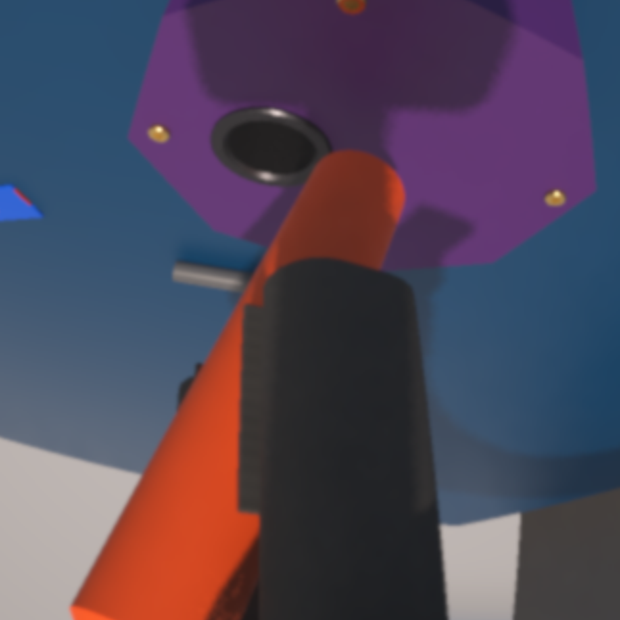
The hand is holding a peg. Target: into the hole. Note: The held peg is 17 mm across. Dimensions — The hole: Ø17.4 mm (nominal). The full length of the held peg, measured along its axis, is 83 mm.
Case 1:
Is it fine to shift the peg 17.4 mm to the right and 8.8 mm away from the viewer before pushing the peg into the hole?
No. That move goes the wrong way. Swing the peg's rear end 13° to the right and 16° away from the viewer, pivoting on its tip. Shift the peg 17.4 mm to the left and 8.8 mm away from the viewer. Then guide it straight in.
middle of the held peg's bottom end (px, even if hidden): [359, 186]
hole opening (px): [270, 152]
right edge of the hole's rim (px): [314, 159]
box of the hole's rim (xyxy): [226, 123, 313, 178]
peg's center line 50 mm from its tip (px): [251, 416]
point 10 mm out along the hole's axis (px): [261, 194]
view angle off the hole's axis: 54°
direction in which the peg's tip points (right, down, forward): [0.32, -0.62, 0.72]
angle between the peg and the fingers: 23°
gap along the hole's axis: 10.6 mm
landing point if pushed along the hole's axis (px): [365, 139]
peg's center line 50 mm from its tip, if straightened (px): [322, 472]
